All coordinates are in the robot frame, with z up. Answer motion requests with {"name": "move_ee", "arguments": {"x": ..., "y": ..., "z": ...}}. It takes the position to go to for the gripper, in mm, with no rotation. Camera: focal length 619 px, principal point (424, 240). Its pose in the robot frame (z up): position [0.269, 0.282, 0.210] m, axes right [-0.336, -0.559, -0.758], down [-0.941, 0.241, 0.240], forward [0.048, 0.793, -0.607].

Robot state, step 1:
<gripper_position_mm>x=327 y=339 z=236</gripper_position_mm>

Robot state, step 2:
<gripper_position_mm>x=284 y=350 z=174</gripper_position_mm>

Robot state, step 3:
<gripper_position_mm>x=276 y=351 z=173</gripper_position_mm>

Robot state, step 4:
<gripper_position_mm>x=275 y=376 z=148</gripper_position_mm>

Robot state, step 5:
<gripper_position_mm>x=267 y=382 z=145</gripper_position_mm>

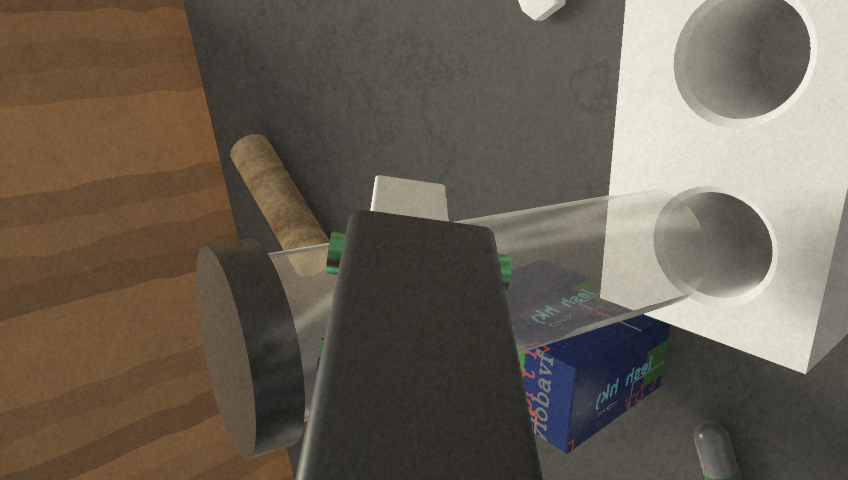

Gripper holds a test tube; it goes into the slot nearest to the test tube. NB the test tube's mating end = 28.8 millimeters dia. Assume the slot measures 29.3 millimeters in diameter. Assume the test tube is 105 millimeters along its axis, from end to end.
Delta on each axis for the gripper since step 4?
x=-8 y=6 z=-3
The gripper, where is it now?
x=267 y=382 z=145
